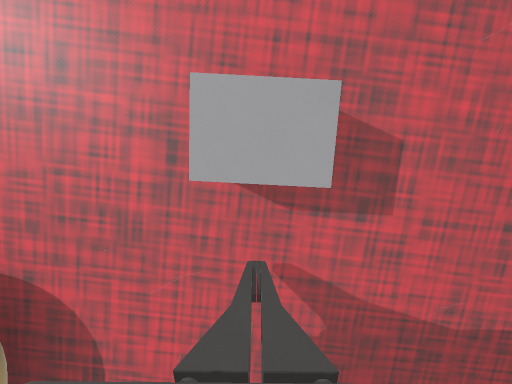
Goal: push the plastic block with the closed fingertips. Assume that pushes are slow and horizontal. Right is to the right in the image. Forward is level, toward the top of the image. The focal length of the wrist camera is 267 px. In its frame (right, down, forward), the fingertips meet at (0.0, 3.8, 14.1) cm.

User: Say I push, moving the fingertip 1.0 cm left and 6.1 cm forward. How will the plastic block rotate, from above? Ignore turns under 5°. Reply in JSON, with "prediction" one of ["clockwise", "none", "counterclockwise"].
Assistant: {"prediction": "clockwise"}

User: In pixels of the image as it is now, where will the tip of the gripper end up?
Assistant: (236, 147)

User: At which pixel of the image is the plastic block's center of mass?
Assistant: (261, 134)
